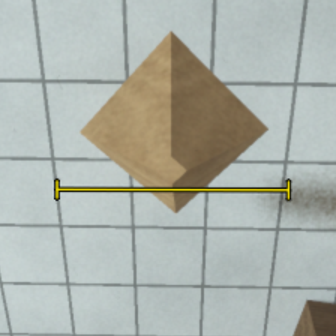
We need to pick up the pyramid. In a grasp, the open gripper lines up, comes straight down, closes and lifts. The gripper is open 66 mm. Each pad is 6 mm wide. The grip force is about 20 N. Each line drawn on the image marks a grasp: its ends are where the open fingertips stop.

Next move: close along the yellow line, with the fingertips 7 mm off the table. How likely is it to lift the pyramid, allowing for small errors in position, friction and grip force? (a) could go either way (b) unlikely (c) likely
b
